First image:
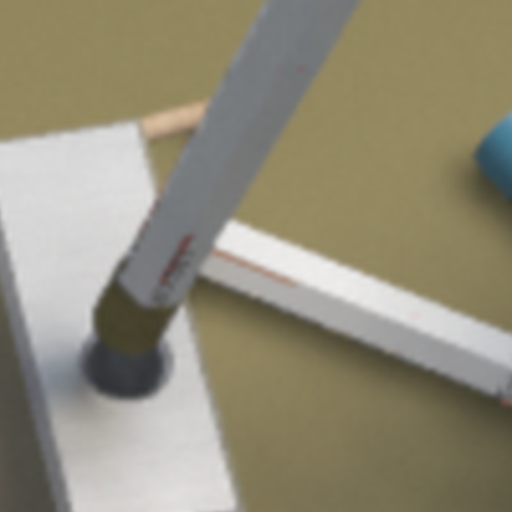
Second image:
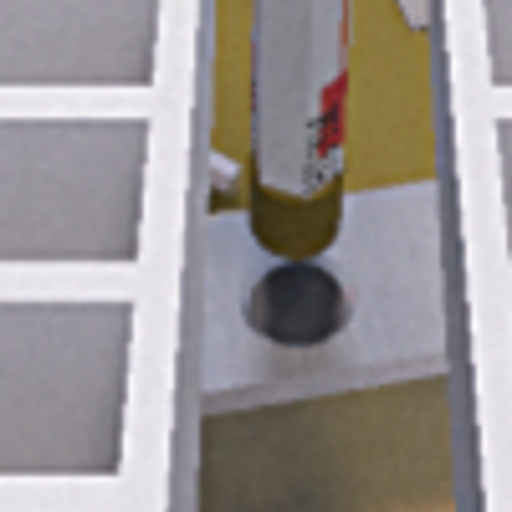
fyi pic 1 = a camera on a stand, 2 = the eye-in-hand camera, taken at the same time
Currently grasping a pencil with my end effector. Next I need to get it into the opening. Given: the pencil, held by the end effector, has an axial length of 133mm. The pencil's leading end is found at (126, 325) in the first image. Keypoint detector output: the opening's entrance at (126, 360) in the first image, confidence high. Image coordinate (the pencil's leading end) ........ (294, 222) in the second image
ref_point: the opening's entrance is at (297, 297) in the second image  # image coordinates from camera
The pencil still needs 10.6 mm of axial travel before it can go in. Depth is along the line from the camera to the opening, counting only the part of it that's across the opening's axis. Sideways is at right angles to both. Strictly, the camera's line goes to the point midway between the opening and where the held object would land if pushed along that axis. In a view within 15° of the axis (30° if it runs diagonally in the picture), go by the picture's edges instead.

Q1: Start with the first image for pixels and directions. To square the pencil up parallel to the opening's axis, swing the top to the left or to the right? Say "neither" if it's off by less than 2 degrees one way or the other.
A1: Left
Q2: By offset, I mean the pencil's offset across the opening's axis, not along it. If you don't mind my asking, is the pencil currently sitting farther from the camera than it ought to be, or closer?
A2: closer
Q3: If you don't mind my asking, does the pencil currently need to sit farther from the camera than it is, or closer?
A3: farther
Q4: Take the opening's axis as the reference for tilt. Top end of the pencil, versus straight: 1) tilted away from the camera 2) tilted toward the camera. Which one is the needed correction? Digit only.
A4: 2
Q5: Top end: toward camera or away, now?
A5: away
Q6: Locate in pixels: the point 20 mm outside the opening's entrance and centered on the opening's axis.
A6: (156, 291)
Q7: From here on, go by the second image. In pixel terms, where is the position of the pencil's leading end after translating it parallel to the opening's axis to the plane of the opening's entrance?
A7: (296, 280)
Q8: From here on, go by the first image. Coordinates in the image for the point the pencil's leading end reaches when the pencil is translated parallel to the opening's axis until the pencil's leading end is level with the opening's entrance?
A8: (111, 361)
